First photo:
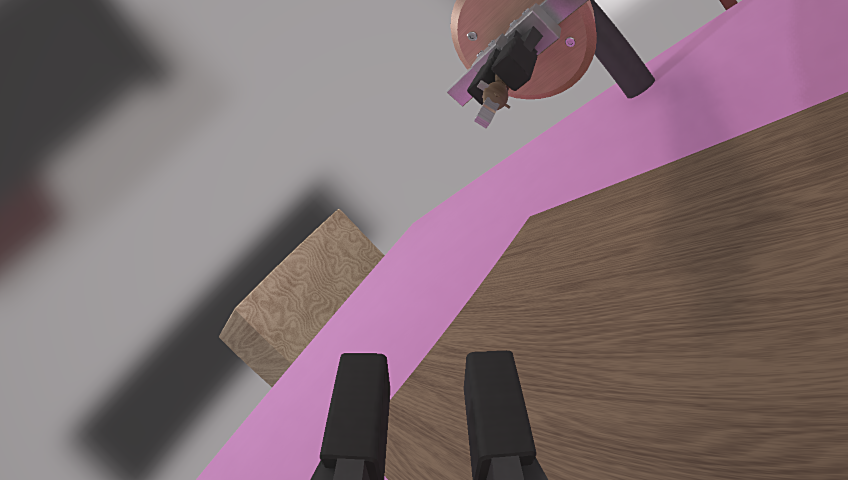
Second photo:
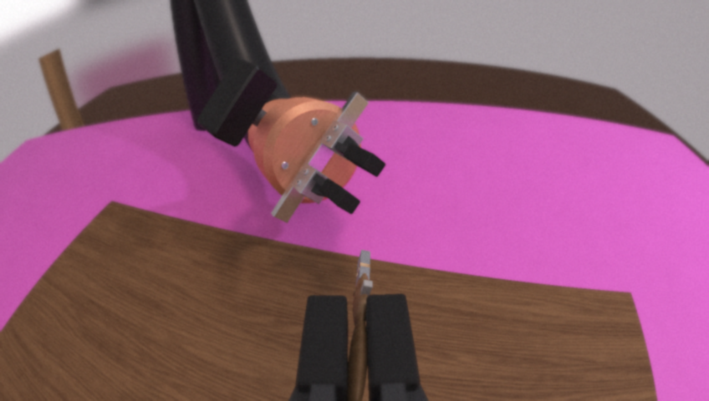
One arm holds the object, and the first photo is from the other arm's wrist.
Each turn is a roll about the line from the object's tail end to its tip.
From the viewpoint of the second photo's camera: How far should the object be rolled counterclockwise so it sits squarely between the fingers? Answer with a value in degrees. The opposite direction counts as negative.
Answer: 13
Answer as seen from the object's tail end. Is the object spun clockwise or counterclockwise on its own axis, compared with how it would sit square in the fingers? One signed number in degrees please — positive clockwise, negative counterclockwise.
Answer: 13
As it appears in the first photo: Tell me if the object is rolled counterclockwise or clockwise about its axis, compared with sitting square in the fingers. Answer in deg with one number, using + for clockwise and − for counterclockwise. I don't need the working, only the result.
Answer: -13
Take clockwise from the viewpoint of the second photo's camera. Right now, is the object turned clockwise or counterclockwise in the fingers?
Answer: clockwise
